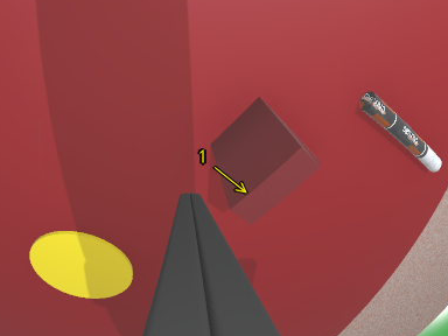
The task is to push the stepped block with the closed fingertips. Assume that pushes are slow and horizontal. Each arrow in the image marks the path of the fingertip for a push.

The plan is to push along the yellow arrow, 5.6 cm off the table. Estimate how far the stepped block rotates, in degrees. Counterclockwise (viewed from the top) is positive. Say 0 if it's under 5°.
18
